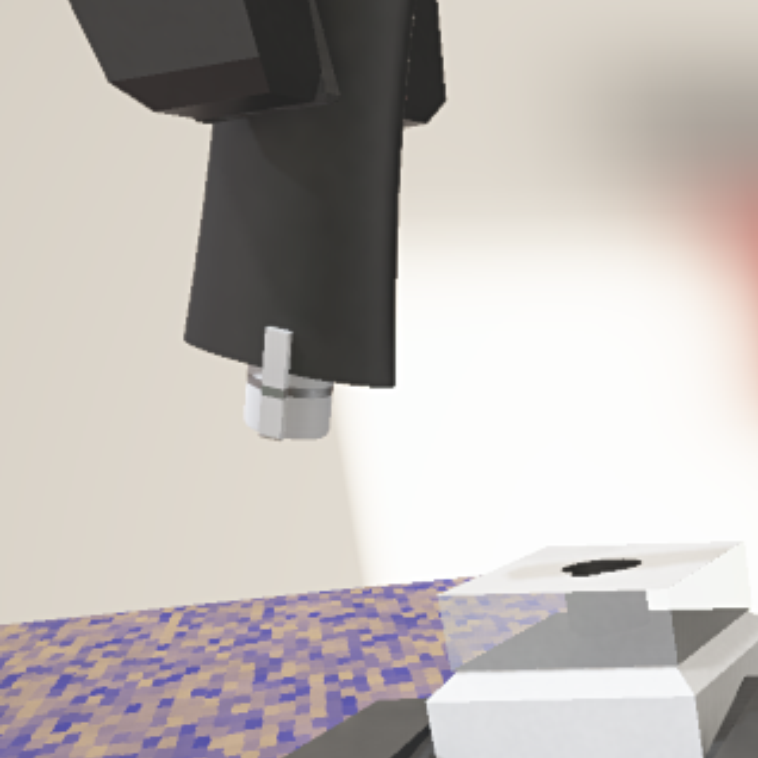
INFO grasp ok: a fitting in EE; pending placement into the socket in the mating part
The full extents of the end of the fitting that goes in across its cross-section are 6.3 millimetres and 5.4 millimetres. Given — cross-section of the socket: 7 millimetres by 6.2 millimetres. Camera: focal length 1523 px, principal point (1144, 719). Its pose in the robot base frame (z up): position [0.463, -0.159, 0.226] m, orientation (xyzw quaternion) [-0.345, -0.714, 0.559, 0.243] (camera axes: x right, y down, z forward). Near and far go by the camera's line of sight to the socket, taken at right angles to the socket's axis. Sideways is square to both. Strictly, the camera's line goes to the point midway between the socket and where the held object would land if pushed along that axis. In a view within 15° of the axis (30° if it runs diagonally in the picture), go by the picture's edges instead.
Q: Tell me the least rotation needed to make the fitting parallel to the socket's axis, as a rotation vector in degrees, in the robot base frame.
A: [17, 8, -1]

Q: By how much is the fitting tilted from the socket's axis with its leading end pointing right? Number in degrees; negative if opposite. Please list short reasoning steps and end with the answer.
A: Leading end at (287, 427)
20 mm back along its center line: (308, 144)
If it were straight, that would be at (227, 132)
The difference has a component of 82.4 px right
At about 16.61 px/mm, that's 82.4 / 16.61 = 5.0 mm
Its tail end leans asin(5.0 / 20) = 14° that way, so its leading end points left
Answer: -14

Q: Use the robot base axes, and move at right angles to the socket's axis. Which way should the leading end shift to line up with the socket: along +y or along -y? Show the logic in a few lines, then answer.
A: Move right ≈ 20.0 mm, along [-0.90, 0.43, 0.02]
Move to the far side ≈ -1.2 mm, along [-0.43, -0.90, 0.04]
y: 20.0 × 0.43 + -1.2 × -0.9 = 9.7 mm
Answer: +y

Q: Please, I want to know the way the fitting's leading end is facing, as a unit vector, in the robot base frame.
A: [0.11, -0.32, -0.94]

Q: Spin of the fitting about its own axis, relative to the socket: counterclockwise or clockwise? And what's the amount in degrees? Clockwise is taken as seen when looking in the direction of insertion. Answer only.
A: 12° counterclockwise

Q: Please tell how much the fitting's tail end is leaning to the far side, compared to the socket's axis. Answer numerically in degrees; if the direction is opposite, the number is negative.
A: -13

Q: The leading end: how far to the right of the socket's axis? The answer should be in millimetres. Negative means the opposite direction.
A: -20.0

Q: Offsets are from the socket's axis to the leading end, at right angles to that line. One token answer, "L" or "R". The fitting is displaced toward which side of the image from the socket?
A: L

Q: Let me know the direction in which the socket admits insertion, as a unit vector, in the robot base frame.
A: [-0.03, -0.03, -1.00]

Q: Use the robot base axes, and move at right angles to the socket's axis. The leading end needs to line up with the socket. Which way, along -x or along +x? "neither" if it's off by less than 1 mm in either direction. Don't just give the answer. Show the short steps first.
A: Move right ≈ 20.0 mm, along [-0.90, 0.43, 0.02]
Move to the far side ≈ -1.2 mm, along [-0.43, -0.90, 0.04]
x: 20.0 × -0.9 + -1.2 × -0.43 = -17.5 mm
Answer: -x
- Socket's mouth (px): (602, 566)
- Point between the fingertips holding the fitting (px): (302, 118)
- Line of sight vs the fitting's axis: 72°
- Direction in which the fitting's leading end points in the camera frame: [-0.28, 0.89, 0.37]
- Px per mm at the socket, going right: 13.3
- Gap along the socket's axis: 12.4 mm
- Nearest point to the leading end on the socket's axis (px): (579, 407)
